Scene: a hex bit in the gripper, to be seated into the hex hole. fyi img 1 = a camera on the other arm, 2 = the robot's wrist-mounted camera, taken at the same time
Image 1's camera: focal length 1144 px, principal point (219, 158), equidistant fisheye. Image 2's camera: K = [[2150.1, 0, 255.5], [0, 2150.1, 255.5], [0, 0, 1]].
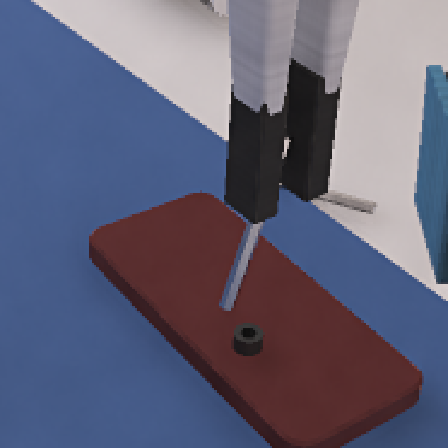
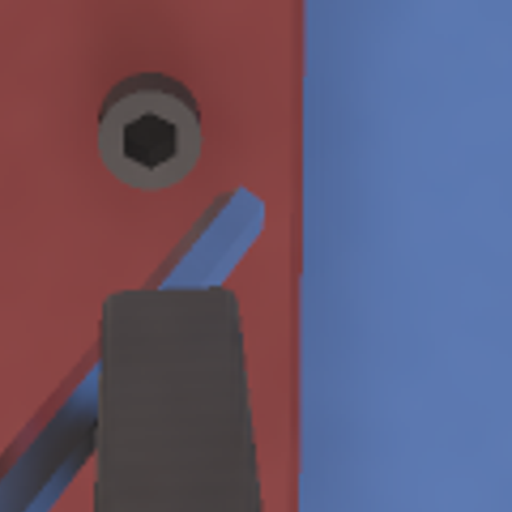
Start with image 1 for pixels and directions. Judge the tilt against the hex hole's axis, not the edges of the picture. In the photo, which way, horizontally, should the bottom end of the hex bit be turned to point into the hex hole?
Right
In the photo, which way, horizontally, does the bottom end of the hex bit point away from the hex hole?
Left
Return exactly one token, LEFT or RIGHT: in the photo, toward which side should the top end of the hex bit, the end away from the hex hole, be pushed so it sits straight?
LEFT
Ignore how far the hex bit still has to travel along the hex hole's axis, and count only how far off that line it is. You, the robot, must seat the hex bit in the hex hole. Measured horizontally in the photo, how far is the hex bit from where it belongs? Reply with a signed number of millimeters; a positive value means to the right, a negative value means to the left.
-5.0 mm
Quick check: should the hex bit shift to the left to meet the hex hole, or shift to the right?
It should shift to the right.
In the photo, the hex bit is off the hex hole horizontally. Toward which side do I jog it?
The right side
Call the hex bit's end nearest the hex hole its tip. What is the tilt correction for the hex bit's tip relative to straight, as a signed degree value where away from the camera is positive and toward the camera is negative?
+15°
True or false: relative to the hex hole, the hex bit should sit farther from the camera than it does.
True
